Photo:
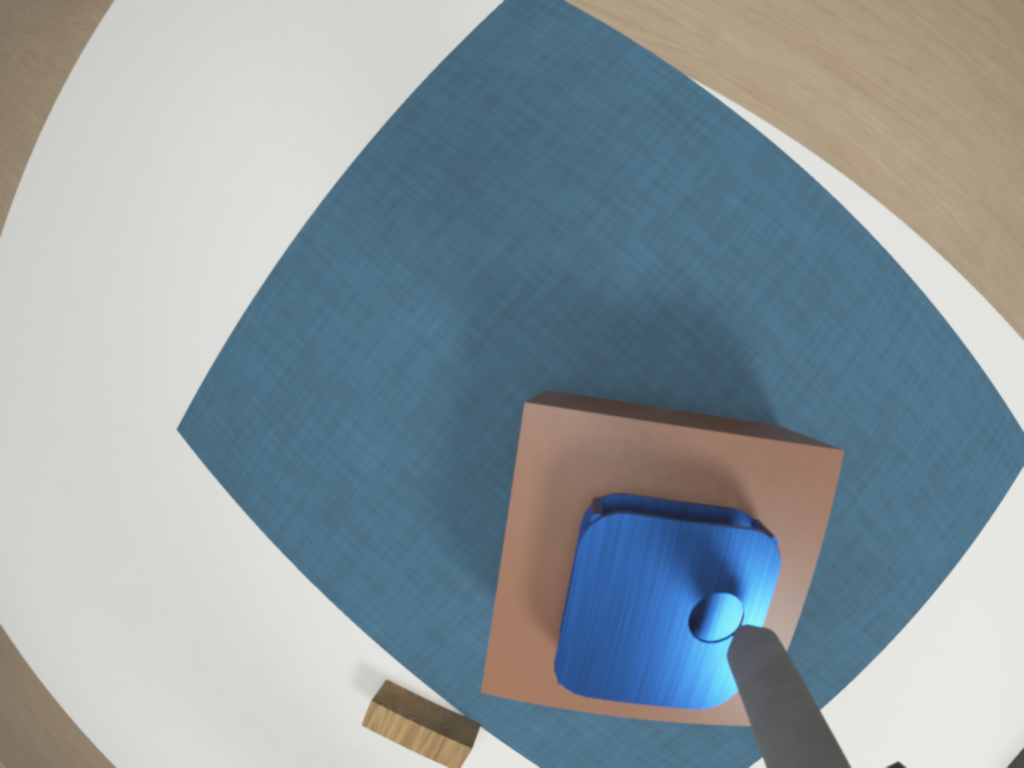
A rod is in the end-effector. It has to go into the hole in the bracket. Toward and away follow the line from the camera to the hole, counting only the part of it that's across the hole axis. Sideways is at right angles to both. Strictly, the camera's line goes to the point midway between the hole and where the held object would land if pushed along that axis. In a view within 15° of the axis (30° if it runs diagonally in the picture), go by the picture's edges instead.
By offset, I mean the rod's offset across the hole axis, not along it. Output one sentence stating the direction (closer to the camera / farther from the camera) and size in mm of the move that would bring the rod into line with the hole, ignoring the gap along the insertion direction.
Move it 6.9 mm closer to the camera.

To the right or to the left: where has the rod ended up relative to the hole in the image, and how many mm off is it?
To the right, 7.8 mm
